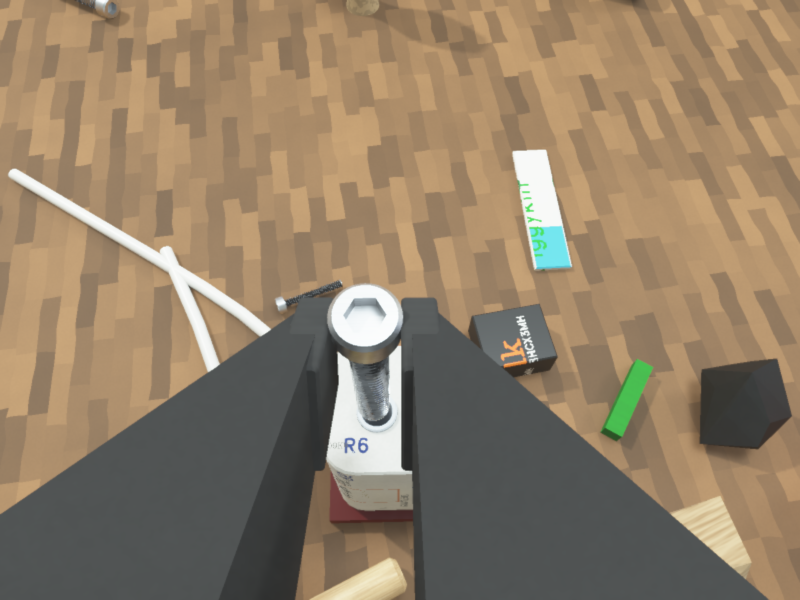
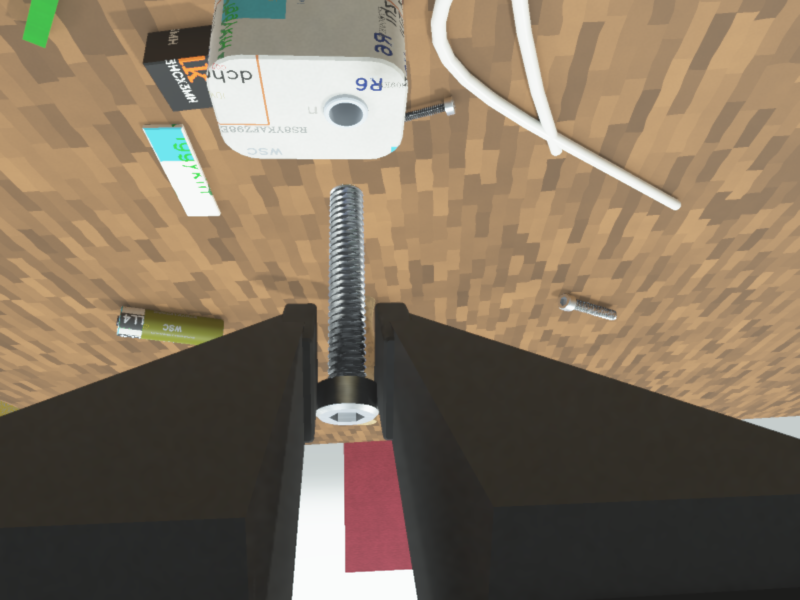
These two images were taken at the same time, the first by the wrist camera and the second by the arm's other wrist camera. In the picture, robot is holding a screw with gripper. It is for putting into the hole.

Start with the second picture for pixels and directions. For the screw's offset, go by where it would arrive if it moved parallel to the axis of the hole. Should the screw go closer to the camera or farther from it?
Farther

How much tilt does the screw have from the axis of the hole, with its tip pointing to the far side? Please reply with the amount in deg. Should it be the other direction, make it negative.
2

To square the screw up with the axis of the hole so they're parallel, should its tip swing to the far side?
no
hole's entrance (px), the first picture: (376, 411)
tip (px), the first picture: (373, 405)
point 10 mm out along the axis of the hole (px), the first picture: (375, 400)
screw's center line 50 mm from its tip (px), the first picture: (365, 324)
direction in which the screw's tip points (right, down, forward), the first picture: [-0.01, 0.43, 0.90]
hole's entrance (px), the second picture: (346, 114)
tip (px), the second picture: (346, 193)
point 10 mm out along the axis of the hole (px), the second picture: (346, 144)
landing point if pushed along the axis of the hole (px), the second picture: (345, 92)
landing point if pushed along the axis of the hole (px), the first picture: (377, 438)

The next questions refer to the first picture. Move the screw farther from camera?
Yes

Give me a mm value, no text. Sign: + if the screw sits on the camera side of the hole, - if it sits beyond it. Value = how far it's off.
8.2
